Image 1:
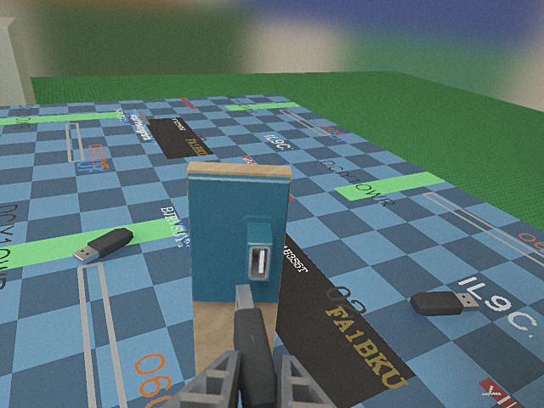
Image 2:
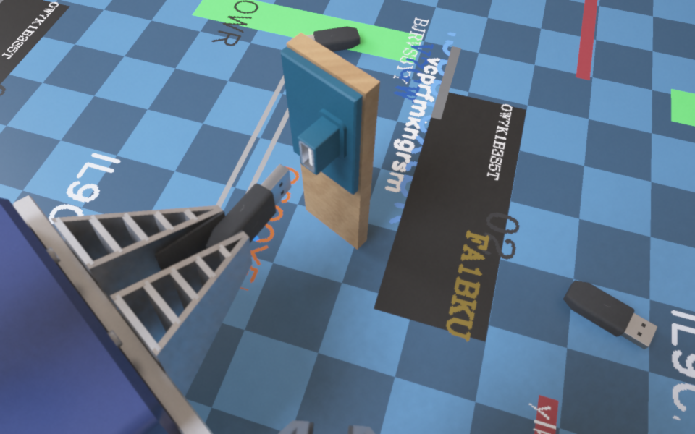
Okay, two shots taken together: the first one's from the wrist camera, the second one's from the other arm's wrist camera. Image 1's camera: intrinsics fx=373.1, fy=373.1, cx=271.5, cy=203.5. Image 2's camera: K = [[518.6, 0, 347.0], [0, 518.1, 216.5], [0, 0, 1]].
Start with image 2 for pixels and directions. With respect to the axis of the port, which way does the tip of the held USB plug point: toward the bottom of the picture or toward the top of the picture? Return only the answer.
Up
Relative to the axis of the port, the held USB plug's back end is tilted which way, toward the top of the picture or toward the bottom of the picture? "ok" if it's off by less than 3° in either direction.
Down
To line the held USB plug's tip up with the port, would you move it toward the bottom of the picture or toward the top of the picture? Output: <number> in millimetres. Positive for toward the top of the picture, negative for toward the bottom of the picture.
0.0
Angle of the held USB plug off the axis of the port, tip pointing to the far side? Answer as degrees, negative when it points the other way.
5
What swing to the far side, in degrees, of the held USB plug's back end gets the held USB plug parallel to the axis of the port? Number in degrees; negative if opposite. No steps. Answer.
5
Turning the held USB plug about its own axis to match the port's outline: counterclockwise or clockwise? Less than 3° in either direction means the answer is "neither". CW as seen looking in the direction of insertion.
neither
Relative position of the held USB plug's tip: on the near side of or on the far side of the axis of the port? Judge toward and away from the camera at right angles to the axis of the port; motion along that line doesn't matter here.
Far side
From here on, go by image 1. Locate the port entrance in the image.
[259, 263]
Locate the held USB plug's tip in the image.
[242, 298]
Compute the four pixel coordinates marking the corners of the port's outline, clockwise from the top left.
[252, 248], [267, 248], [265, 277], [250, 277]
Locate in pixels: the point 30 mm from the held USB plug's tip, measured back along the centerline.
[256, 376]
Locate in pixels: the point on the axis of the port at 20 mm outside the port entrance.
[260, 306]
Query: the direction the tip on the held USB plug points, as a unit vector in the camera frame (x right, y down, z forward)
[-0.19, -0.48, 0.86]
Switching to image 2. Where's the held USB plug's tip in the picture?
[285, 175]
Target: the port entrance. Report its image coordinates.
[307, 157]
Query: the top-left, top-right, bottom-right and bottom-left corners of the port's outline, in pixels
[300, 142], [311, 150], [313, 170], [303, 163]
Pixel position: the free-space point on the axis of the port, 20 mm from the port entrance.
[267, 191]
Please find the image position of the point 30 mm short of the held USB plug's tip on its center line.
[235, 233]
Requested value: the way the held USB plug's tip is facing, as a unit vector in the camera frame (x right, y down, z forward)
[0.54, -0.71, 0.45]
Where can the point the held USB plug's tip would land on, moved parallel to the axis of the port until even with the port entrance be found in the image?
[298, 164]
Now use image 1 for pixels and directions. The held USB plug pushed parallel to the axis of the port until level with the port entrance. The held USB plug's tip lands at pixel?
[242, 284]
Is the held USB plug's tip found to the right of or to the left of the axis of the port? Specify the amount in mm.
Left, 5.7 mm
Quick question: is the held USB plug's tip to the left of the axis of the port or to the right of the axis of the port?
Left
